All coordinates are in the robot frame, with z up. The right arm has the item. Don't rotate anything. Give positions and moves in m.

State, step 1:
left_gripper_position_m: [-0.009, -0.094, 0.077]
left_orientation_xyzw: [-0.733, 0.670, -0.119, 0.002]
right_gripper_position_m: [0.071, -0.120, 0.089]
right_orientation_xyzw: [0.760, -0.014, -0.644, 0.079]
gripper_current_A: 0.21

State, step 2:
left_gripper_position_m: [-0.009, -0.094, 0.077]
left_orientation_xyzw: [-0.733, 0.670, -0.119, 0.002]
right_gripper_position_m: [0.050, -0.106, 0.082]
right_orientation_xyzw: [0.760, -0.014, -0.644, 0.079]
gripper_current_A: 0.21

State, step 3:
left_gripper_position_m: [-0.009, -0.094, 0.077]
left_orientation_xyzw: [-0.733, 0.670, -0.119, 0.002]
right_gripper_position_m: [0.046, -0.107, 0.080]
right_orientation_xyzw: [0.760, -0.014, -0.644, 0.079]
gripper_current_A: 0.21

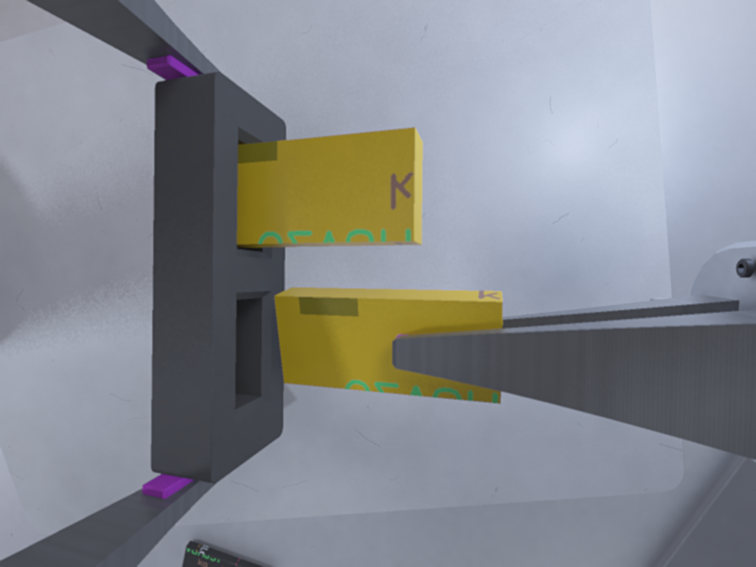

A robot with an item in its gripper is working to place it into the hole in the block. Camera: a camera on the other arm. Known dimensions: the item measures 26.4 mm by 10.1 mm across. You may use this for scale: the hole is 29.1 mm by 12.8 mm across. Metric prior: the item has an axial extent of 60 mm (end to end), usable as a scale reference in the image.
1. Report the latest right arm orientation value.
[0.760, -0.014, -0.644, 0.079]

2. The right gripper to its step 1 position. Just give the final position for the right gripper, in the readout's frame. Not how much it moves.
[0.071, -0.120, 0.089]

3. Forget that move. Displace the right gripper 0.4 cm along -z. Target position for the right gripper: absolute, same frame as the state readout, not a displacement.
[0.046, -0.107, 0.076]
